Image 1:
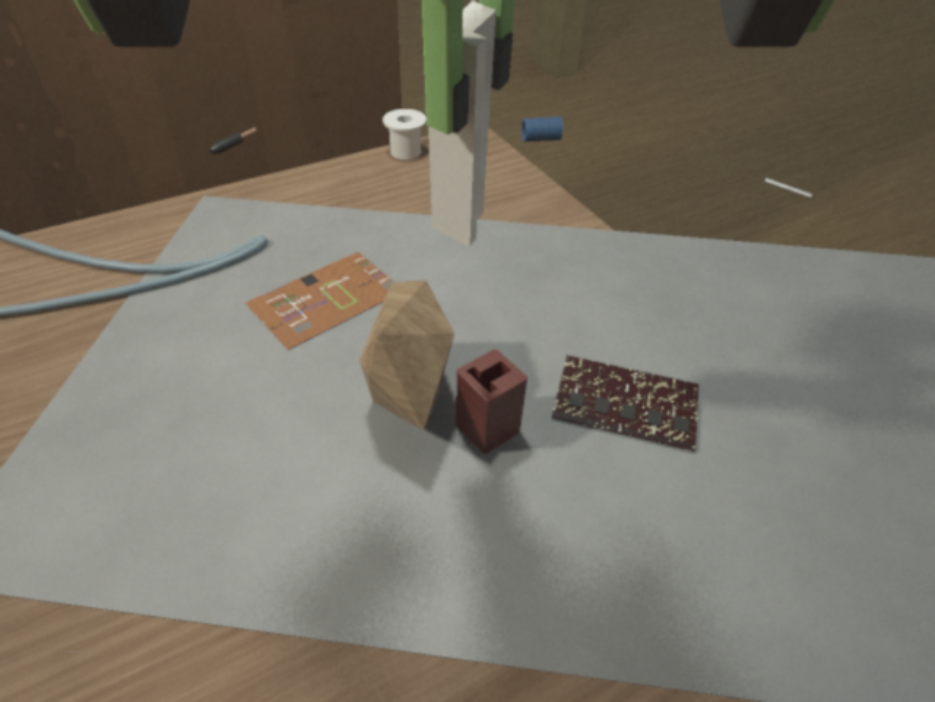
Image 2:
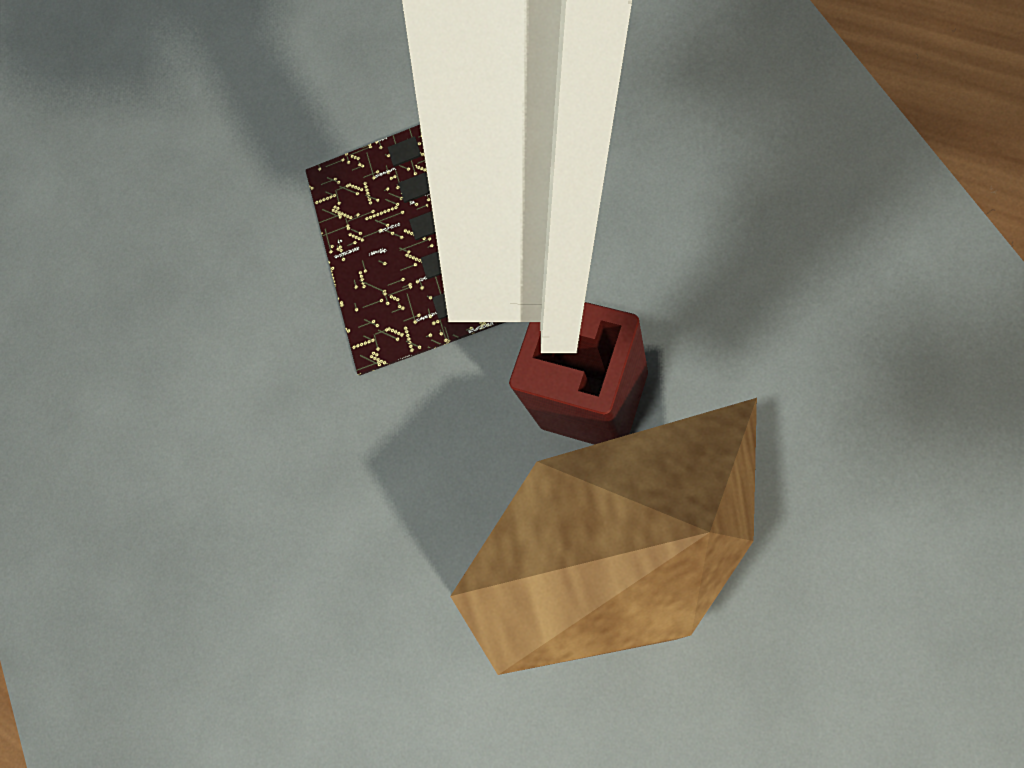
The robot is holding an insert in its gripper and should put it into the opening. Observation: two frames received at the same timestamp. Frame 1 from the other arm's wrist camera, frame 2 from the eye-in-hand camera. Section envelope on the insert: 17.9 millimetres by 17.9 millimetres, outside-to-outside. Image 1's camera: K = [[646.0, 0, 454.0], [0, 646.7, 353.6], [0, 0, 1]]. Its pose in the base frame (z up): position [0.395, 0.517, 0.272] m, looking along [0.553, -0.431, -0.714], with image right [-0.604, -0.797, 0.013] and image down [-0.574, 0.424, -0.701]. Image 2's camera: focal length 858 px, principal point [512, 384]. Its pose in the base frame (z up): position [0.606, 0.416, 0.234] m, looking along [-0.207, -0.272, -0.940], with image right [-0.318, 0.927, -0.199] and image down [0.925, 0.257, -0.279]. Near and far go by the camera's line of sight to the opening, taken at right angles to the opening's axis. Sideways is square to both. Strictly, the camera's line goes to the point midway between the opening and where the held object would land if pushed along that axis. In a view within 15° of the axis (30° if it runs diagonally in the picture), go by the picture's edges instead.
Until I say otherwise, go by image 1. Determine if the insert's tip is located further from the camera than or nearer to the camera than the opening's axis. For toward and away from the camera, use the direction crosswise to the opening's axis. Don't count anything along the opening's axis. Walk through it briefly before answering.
Image 1: leading end at [462, 223], opening at [492, 373]
Image 2: leading end at [512, 296], opening at [573, 351]
Let g be the gap along the axis, d the offset away from image 1's camera, and s the offset to the right in image 1
s ≈ -16.4 mm
In image 1 it looks 59.8 mm out along the axis: 0.68 g + 0.73 d + 0.03 s = 59.8
In image 2 it looks -5.1 mm across the axis (right is positive): -0.98 d - 0.18 s = -5.1
Solving: g = 79.8 mm, d = 8.2 mm
Final answer: further

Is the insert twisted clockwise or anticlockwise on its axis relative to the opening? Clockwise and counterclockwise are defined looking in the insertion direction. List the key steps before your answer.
Across its leading end, its midline runs from [444, 213] to [481, 232]
Matched to the opening, that would run from [449, 209] to [476, 236]
So it's rolled about 20° anticlockwise
Final answer: anticlockwise

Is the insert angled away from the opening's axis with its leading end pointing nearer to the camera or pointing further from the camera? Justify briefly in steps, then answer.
If it were straight, the insert would be seen about 56° from end-on
It's seen about 42° from end-on
Its top leans 56 - 42 = 14° nearer to the camera, so its leading end points further from the camera
Final answer: further

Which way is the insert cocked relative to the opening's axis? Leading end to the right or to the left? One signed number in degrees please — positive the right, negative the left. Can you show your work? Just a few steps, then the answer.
Leading end at [462, 223]
50 mm back along its center line: [465, 121]
If it were straight, that would be at [466, 102]
The difference has a component of 1.0 px to the right
At about 2.9 px/mm, that's 1.0 / 2.9 = 0.3 mm
Its top leans asin(0.3 / 50) = 0° that way
Final answer: 0
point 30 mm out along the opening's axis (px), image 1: [495, 328]
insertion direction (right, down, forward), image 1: [-0.01, 0.70, 0.71]
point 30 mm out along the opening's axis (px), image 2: [554, 305]
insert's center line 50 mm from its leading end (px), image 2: [512, 23]
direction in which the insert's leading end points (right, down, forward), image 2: [0.00, 0.40, 0.92]
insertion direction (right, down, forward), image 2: [0.20, 0.28, 0.94]
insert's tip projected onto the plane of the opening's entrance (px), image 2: [580, 425]
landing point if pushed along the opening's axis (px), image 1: [459, 359]
